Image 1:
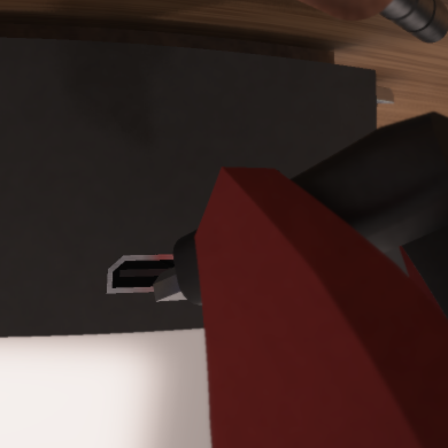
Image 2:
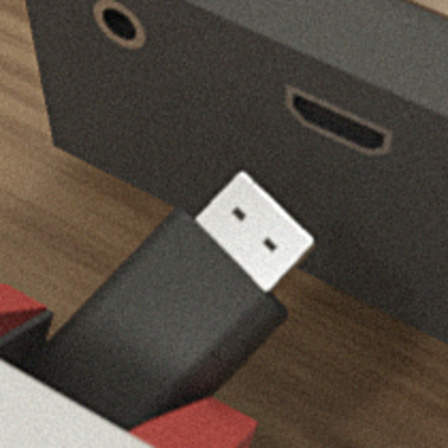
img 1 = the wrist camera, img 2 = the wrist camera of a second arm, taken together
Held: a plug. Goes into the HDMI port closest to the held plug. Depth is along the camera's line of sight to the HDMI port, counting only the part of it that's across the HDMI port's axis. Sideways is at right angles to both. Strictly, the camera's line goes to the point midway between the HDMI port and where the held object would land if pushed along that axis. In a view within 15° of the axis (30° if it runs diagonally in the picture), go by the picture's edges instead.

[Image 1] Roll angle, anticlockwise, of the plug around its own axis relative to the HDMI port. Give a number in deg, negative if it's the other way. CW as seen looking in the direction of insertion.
0

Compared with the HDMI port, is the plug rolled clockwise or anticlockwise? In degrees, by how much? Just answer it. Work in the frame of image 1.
0°

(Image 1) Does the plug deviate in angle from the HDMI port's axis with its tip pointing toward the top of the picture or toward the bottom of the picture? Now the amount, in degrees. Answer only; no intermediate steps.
33° down

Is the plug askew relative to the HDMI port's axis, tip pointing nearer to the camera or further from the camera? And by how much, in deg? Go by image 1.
3° nearer

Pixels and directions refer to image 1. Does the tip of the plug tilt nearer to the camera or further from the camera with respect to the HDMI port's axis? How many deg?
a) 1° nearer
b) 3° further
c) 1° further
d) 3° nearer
d

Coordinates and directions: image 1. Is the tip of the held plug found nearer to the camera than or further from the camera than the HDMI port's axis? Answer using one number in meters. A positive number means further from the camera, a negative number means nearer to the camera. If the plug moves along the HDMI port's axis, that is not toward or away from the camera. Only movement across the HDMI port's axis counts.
-0.0007
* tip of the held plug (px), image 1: (184, 286)
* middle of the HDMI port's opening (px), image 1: (149, 273)
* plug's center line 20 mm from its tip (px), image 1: (276, 247)
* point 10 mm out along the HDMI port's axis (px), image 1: (170, 285)
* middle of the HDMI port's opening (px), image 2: (337, 124)
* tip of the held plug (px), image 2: (281, 209)
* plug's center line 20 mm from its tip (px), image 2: (177, 318)
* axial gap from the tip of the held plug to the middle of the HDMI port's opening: 0.0160 m
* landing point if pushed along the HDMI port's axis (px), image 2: (337, 130)
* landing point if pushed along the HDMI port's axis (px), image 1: (149, 266)
